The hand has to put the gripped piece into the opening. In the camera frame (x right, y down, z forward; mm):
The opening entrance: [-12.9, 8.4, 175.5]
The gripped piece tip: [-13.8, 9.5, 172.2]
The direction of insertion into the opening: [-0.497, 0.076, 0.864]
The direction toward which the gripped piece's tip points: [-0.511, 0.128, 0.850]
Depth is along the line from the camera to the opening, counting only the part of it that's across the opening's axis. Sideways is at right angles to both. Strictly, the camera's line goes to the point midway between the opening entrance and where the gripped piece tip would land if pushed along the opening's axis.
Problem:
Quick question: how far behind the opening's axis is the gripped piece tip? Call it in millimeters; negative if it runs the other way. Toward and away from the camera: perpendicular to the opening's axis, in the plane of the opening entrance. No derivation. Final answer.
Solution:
-2.5
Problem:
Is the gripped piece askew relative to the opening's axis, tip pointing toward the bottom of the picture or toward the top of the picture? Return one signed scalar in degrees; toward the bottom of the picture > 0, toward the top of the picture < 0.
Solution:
3
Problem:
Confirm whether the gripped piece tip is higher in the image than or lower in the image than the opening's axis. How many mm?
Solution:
Lower, 1.2 mm
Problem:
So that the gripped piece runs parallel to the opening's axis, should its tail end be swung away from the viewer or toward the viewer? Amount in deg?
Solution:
Toward, 1°
